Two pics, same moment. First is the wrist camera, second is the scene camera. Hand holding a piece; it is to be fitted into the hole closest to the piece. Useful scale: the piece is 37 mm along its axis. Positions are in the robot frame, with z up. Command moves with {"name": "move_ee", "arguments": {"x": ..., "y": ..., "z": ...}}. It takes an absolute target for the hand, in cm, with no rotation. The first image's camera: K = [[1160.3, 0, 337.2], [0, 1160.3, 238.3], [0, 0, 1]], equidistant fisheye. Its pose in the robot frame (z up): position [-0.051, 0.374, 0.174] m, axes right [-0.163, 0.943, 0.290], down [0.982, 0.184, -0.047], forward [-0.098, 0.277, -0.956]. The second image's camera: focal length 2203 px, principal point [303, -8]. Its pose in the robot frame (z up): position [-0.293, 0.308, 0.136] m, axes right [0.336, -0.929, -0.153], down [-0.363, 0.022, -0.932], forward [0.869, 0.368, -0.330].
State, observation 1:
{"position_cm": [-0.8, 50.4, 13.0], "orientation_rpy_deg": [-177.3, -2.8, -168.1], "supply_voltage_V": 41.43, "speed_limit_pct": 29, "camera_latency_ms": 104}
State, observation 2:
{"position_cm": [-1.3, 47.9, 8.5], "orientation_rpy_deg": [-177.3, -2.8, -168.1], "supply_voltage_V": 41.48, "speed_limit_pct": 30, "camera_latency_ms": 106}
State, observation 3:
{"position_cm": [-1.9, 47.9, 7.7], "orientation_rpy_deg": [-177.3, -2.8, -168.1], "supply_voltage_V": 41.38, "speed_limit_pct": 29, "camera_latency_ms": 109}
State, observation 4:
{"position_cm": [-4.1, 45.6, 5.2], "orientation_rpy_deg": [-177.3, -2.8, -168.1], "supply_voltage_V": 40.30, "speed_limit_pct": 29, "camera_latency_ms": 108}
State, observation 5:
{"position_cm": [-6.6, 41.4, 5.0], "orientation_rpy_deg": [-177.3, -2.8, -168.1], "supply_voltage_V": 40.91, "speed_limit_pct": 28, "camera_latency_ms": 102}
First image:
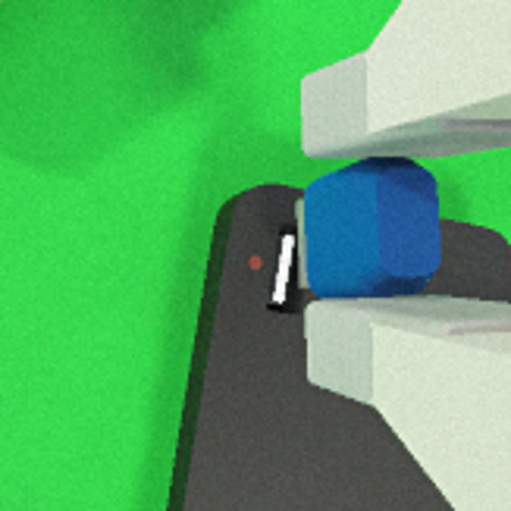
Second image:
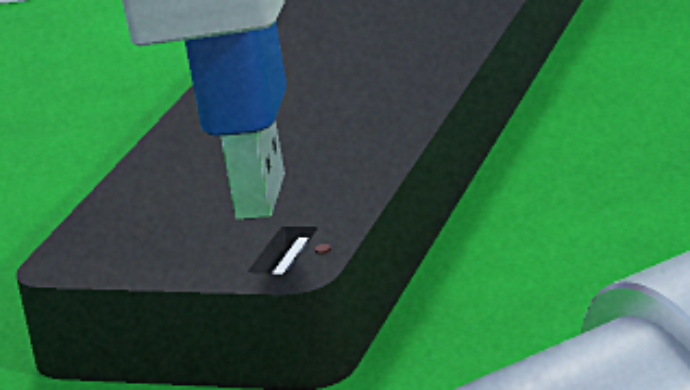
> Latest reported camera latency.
102 ms

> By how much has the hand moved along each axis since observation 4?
[-2.5, -4.2, -0.2]

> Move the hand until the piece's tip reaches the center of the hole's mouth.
{"name": "move_ee", "arguments": {"x": -6.3, "y": 41.4, "z": 4.1}}
